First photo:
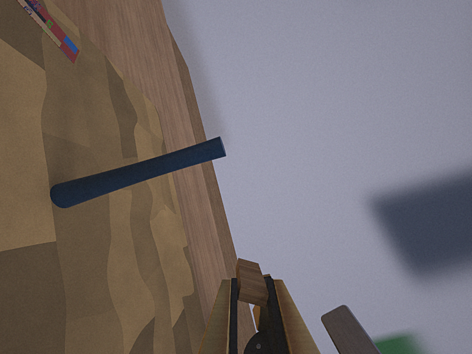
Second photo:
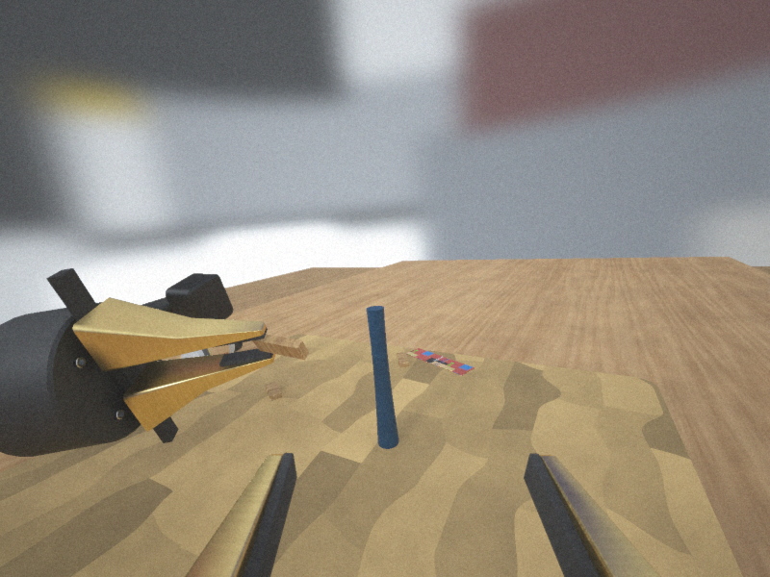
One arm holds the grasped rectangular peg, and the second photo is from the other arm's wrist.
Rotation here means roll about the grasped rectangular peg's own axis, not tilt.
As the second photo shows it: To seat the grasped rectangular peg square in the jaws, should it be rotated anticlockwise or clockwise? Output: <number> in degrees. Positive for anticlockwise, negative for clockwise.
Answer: -16
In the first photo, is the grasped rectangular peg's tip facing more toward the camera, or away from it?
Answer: away
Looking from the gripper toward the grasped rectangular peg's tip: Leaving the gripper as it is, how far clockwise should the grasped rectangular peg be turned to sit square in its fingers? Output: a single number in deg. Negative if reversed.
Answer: -16
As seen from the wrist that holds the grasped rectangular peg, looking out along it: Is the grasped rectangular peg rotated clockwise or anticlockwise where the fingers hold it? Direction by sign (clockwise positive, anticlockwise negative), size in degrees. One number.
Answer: 16
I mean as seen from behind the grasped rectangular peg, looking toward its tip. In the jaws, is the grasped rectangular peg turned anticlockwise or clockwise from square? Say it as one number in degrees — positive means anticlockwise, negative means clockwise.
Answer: -16
